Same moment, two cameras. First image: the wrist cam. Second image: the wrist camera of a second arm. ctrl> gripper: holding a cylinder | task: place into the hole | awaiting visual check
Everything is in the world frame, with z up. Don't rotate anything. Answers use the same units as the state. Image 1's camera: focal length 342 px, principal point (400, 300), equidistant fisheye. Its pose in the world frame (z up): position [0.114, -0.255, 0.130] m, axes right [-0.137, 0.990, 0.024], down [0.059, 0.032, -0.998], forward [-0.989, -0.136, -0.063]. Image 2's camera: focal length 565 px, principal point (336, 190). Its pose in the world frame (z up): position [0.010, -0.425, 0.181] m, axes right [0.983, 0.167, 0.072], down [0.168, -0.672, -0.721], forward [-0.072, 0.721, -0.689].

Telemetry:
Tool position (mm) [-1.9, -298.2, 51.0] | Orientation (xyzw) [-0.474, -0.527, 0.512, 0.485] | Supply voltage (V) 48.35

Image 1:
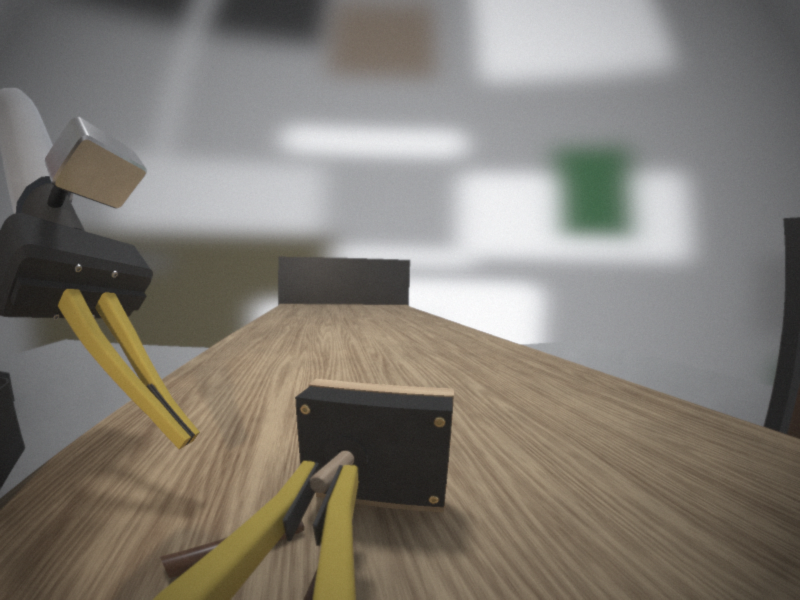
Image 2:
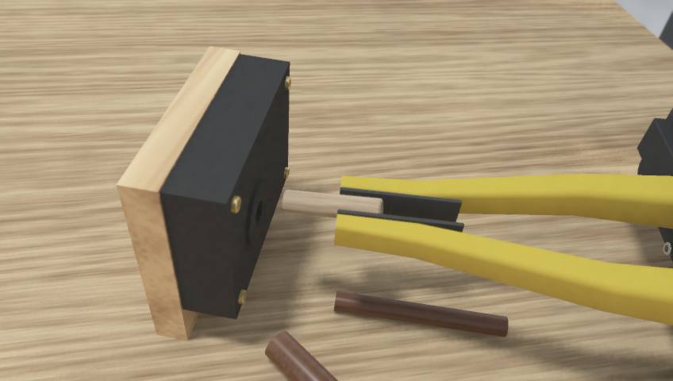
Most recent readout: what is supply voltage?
48.35 V
